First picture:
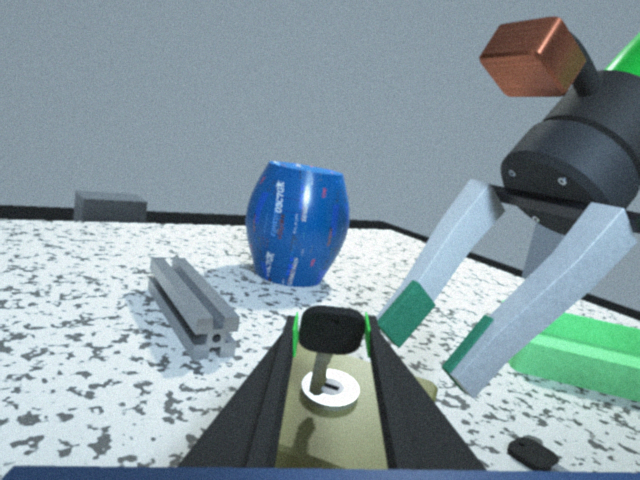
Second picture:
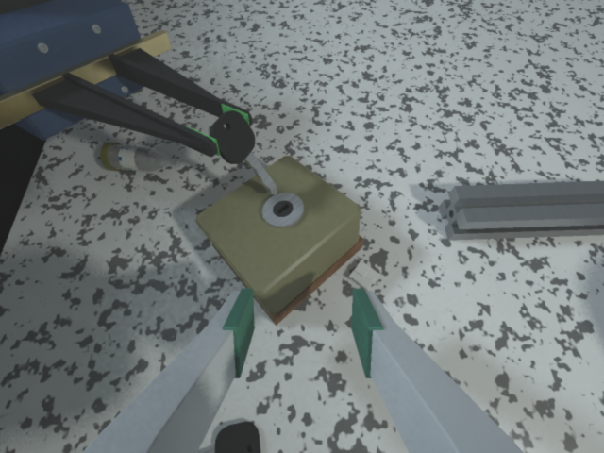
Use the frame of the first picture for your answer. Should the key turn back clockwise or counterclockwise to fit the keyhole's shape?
clockwise
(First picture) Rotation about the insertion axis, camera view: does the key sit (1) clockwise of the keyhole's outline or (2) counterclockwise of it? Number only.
2
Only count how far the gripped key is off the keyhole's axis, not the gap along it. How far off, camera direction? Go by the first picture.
10 mm too close to the camera.
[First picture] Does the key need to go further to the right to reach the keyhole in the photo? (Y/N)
Y
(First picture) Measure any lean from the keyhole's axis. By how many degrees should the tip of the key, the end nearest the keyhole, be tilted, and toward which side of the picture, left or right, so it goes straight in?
3.7° to the right
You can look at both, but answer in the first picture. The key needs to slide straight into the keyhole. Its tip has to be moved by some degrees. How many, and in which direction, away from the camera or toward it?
20.4 degrees, toward the camera.
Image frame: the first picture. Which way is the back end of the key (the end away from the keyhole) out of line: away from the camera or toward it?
Toward it
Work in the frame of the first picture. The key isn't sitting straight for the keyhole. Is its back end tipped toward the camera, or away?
Toward
